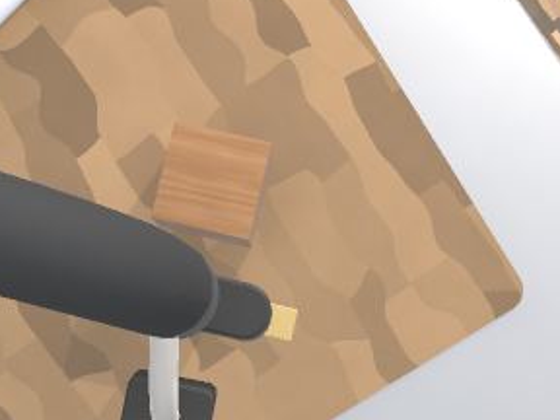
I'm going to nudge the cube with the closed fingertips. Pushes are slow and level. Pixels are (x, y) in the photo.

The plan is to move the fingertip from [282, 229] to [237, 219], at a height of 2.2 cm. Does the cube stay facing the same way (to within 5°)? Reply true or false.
false
